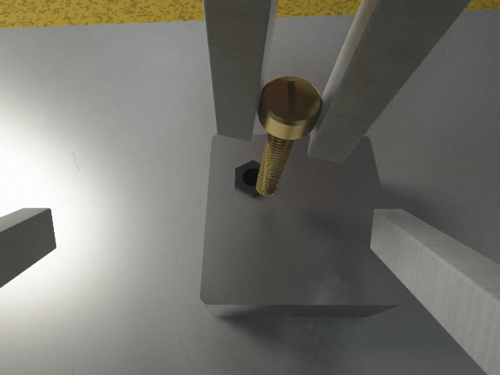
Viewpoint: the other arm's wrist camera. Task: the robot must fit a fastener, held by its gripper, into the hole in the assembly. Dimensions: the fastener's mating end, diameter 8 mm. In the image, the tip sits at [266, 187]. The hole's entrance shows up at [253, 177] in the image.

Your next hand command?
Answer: Swing the fastener's upper end 4° to the left and 4° further from the camera, pivoting on its tip. Shift the fastener 6 mm to the left and 11 mm further from the camera. Then guide it straight in.
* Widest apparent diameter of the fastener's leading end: 20 px
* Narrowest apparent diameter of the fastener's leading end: 18 px
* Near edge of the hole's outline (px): [252, 186]
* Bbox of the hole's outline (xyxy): [242, 168, 263, 186]
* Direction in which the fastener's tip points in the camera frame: [-0.08, 0.42, 0.91]
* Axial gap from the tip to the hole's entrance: 12 mm
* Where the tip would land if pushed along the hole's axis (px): [264, 200]
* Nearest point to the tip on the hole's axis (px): [253, 161]
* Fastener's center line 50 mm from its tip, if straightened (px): [278, 88]
